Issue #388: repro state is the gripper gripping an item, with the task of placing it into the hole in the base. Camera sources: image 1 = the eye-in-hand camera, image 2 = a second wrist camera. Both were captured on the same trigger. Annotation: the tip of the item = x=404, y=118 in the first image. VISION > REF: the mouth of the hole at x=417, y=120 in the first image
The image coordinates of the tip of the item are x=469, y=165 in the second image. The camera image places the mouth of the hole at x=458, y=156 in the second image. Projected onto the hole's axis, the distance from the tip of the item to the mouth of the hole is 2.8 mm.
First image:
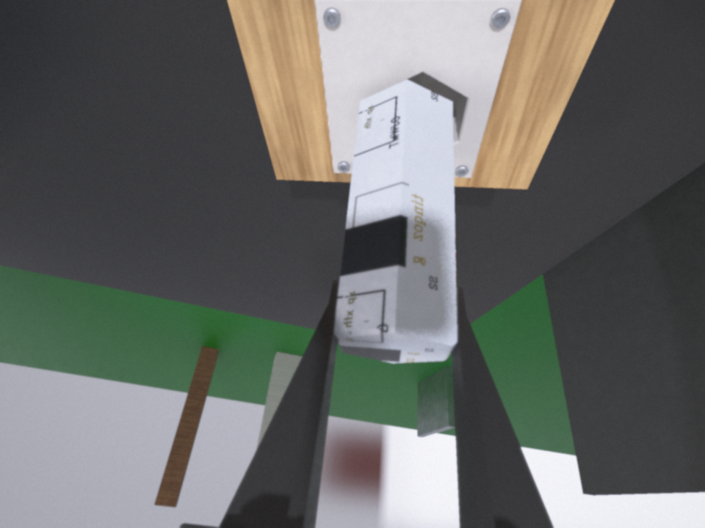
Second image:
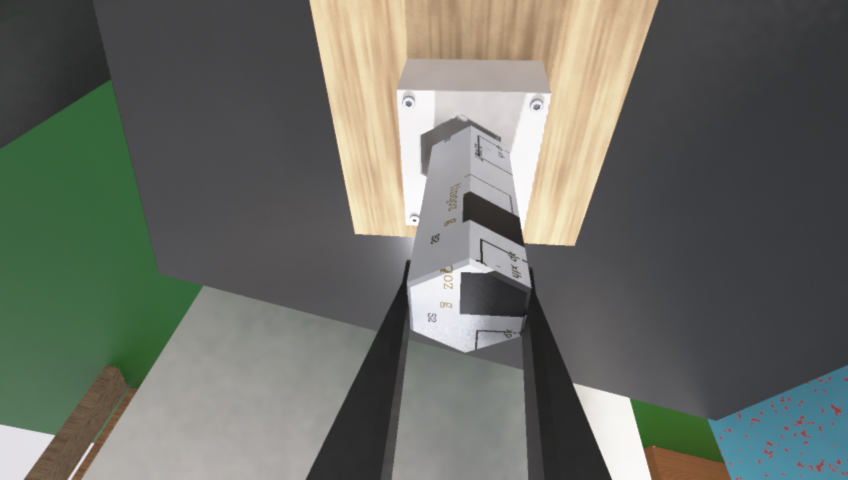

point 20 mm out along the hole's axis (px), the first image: x=417, y=153
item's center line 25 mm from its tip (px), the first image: x=402, y=167
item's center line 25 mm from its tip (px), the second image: x=468, y=191
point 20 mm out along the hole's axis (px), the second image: x=456, y=180
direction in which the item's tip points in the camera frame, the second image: [0.10, -0.61, 0.79]
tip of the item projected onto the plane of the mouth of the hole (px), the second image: x=469, y=161
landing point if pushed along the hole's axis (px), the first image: x=405, y=114

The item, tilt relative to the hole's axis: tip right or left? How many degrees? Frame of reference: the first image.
0.7° right

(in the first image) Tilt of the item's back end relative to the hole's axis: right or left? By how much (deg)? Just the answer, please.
0.7° left

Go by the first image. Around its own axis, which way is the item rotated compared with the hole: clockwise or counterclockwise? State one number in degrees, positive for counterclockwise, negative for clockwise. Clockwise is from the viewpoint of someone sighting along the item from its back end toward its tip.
1.4

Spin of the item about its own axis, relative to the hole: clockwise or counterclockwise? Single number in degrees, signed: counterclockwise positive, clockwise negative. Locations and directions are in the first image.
1.4

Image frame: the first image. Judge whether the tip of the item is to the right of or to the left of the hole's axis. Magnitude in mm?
5 mm left

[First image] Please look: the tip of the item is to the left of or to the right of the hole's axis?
left

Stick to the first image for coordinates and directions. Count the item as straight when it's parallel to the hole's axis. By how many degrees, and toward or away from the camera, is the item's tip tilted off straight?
6.7 degrees, toward the camera.

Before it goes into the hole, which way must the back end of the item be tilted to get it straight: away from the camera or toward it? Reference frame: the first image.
The back end must be tilted 6.7° toward the camera.

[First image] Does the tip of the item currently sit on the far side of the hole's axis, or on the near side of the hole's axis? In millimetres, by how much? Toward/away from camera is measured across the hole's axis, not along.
3 mm to the near side

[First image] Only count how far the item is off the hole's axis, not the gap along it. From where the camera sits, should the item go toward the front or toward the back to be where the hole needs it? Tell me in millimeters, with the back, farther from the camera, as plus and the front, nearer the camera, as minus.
+3 mm
